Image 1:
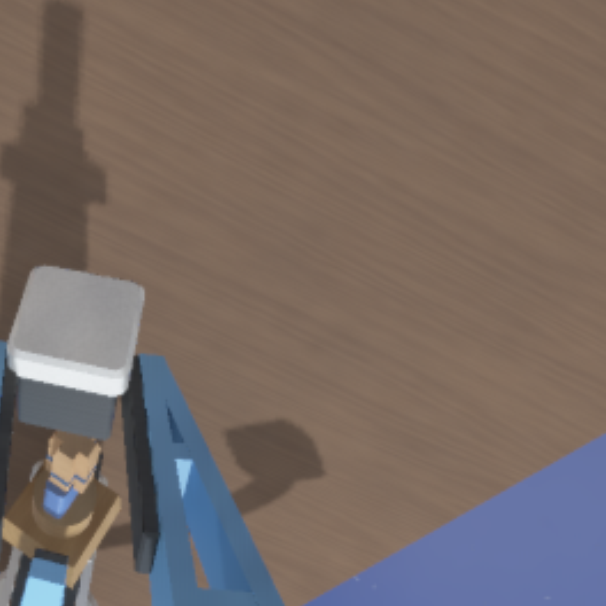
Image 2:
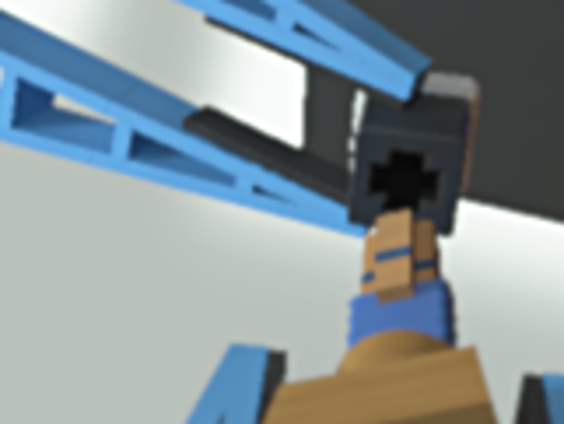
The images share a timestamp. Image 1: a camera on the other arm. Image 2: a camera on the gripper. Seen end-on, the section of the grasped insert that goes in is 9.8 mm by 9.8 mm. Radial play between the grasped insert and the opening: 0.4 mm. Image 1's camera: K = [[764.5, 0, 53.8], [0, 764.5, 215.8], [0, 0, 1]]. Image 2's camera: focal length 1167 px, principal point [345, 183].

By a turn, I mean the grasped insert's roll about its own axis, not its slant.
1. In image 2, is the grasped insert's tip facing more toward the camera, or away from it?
Away
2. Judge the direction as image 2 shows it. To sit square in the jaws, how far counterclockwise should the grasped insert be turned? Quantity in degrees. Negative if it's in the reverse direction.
-21
